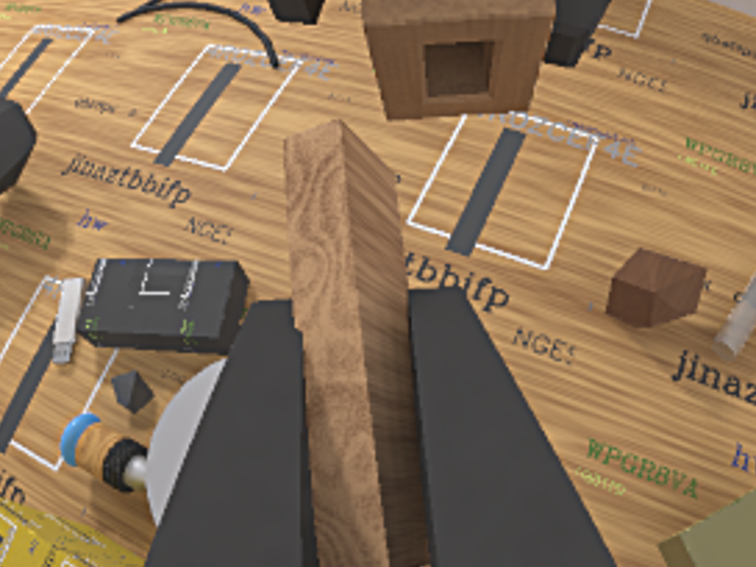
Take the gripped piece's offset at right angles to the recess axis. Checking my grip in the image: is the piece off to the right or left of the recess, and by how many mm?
Left, 17.9 mm

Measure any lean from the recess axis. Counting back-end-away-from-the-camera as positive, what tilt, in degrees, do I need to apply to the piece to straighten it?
11 degrees

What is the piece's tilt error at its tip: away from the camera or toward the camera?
The tip is off by 11° away from the camera.

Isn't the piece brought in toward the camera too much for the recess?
No

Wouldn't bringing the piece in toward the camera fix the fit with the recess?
Yes

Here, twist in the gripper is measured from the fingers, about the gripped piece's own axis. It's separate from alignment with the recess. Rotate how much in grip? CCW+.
-23°

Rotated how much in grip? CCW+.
+23°

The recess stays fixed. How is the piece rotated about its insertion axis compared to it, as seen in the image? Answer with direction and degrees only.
counterclockwise 18 degrees

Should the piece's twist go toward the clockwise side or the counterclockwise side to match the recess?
clockwise

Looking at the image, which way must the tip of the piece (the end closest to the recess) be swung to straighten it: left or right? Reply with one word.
right

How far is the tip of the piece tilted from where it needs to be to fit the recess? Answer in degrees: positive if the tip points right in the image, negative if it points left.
-3°
